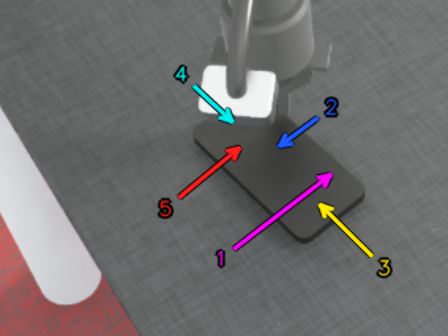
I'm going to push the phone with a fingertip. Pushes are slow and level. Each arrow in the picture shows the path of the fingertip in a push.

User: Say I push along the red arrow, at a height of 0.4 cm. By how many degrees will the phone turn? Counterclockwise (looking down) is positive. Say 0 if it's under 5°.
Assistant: -19
